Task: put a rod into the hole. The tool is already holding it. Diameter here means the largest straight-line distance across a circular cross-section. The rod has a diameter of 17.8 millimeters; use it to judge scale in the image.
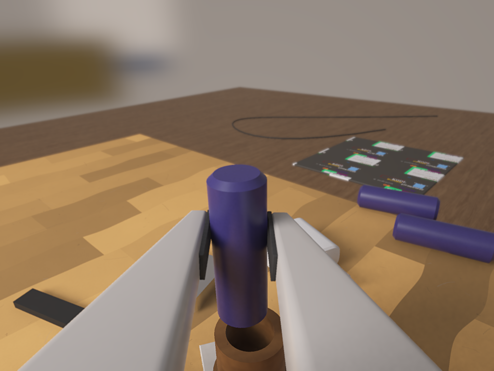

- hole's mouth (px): [250, 330]
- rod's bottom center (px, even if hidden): [242, 311]
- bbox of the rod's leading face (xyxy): [223, 298, 262, 327]
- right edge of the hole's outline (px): [274, 329]
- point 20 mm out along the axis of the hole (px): [248, 288]
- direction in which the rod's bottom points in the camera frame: [0.03, 0.91, 0.41]
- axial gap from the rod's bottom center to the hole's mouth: 9.4 mm
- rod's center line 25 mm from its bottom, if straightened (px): [240, 254]
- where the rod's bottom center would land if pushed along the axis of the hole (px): [243, 331]
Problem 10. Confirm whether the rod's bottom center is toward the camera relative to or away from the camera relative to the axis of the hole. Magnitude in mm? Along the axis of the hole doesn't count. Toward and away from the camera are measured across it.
0.2 mm toward
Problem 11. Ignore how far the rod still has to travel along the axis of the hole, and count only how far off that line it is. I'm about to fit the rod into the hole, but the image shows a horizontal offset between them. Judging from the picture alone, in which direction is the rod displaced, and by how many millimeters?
Left, 2.4 mm.
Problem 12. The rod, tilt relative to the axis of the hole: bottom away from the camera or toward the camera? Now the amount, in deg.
0.0°
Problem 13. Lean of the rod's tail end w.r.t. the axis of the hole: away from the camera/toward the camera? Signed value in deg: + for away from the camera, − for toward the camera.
0.0
